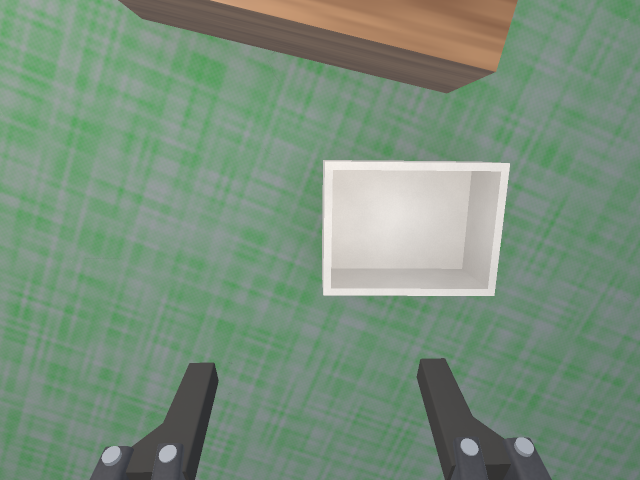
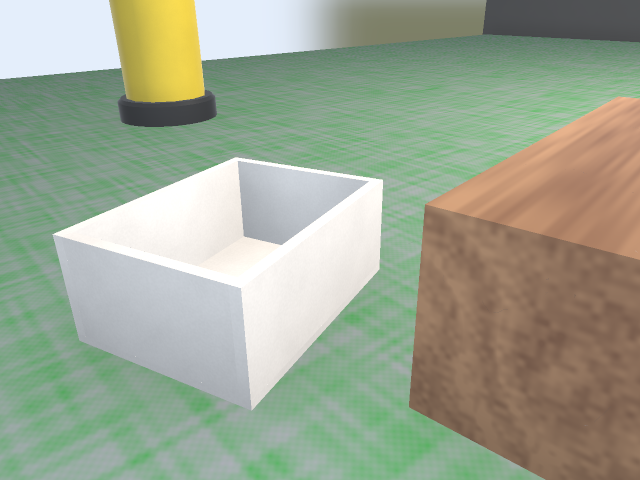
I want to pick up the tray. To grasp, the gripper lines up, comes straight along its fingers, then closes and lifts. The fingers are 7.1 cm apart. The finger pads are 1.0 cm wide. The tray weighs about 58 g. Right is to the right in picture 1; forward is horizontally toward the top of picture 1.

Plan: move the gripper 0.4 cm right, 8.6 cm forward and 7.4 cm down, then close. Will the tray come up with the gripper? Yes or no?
No
